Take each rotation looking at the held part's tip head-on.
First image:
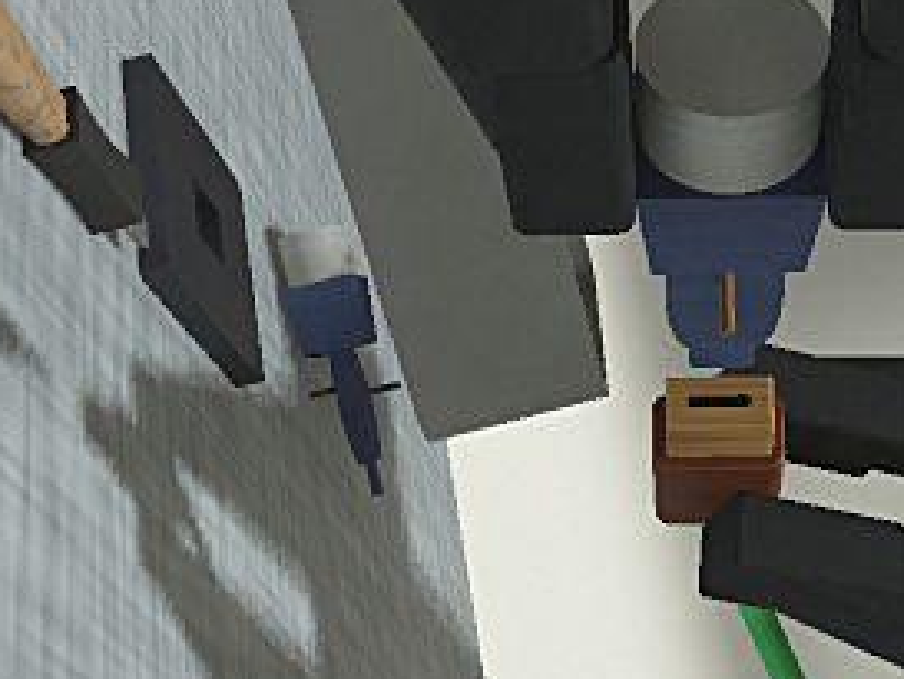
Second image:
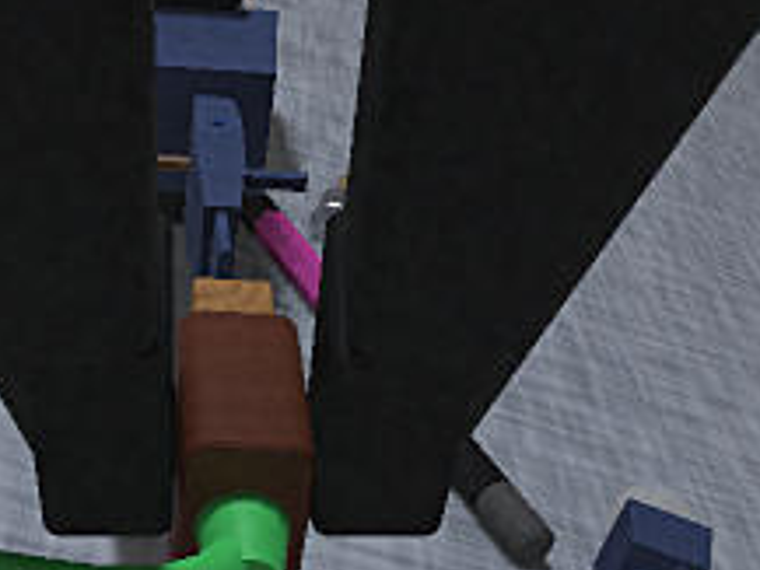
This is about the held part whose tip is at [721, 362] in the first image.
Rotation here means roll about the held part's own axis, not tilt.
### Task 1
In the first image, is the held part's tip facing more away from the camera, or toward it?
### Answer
away
